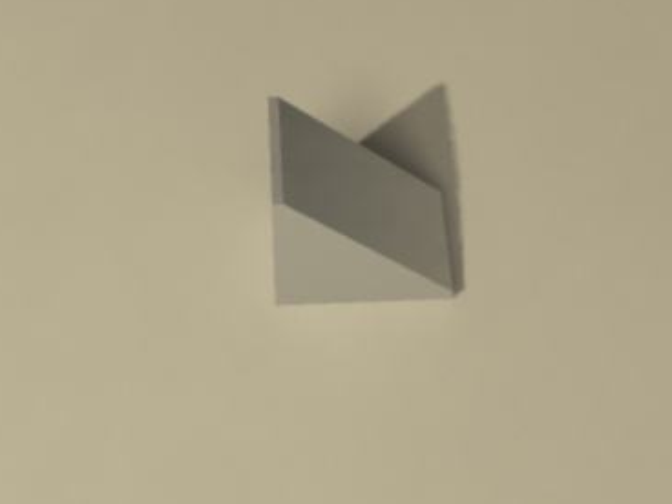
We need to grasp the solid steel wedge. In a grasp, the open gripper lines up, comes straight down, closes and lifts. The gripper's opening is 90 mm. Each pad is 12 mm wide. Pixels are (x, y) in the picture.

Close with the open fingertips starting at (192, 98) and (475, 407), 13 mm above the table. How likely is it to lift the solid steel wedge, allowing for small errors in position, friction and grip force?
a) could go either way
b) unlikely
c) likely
c
